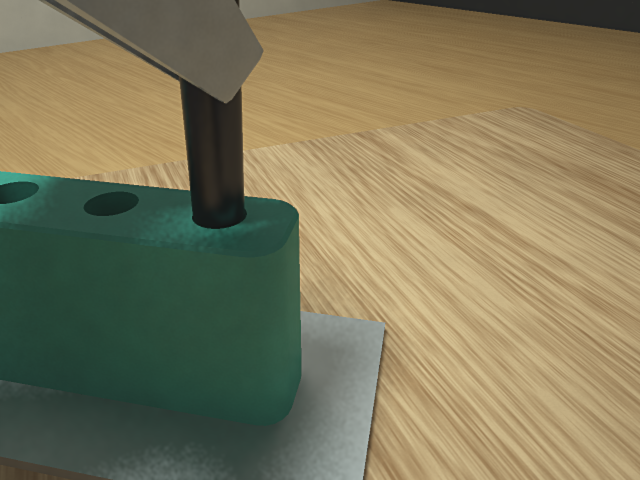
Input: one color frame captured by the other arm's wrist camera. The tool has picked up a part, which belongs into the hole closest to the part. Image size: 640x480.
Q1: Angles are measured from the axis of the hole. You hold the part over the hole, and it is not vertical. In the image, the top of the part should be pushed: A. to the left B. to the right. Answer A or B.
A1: A
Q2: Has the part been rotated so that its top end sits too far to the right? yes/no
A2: yes
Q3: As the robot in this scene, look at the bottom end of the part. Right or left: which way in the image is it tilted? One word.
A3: left
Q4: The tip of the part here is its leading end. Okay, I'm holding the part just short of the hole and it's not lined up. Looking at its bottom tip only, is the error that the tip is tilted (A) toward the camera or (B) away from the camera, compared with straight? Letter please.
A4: B
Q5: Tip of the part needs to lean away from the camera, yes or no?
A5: No
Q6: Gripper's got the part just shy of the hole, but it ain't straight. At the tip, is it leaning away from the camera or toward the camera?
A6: Away
